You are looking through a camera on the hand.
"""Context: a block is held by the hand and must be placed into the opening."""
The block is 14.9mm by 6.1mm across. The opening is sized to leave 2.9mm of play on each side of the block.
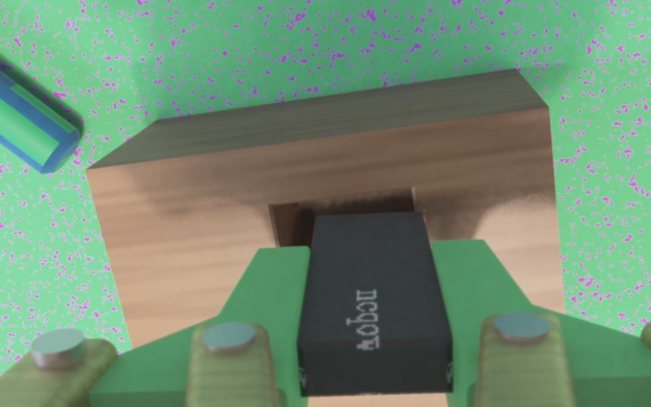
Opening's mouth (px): (346, 235)
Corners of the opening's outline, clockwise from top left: (271, 206), (411, 189), (421, 265), (285, 279)
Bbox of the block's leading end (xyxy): [321, 214, 417, 249]
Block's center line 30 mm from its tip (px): (373, 331)
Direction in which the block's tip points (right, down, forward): [0.04, -0.31, 0.95]
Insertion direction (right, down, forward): [0.10, -0.32, 0.94]
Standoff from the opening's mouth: 2.6 mm
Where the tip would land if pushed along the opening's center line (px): (370, 225)
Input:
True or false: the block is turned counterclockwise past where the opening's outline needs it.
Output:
False
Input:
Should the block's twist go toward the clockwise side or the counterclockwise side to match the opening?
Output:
counterclockwise
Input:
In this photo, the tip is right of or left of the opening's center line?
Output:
Right
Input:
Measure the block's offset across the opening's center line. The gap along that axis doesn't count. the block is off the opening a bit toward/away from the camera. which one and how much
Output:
toward, 2.2 mm
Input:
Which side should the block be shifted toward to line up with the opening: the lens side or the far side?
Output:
the far side
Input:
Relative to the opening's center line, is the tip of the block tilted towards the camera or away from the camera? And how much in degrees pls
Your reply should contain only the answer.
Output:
Away, 0.9°
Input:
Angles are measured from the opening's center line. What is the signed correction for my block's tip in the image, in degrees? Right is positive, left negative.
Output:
3.5°
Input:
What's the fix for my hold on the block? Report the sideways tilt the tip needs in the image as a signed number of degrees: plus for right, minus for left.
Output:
3.5°
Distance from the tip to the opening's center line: 3.9 mm
